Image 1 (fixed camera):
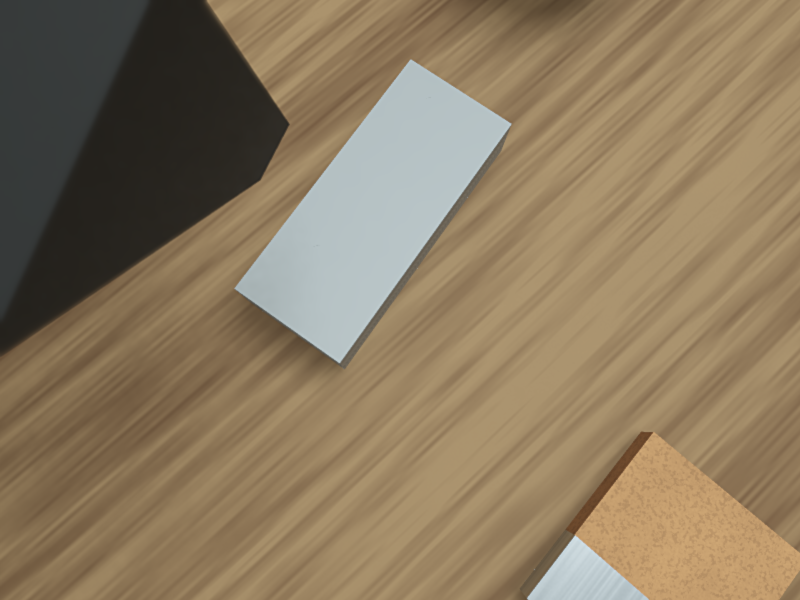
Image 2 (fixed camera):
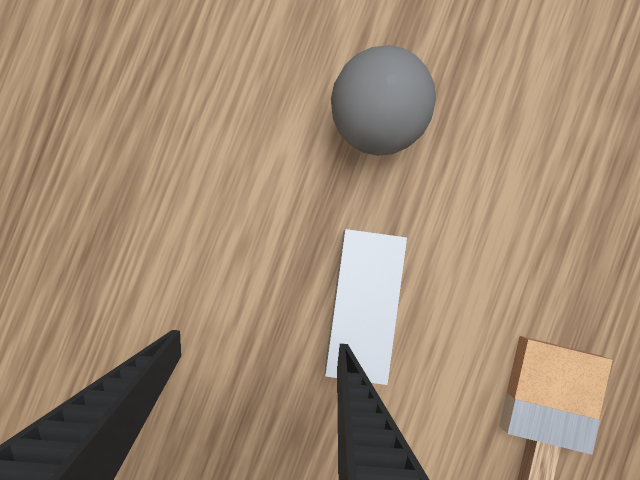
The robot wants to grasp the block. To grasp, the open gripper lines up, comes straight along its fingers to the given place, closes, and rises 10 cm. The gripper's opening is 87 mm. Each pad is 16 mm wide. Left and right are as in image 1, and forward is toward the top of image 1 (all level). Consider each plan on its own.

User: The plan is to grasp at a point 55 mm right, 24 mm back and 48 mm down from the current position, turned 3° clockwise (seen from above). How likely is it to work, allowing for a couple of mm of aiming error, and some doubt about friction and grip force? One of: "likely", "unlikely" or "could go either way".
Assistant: unlikely

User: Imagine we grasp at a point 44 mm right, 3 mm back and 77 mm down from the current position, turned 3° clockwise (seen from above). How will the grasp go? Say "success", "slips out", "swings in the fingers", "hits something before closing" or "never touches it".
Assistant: hits something before closing

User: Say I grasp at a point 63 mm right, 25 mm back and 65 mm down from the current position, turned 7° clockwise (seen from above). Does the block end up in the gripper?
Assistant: Yes.
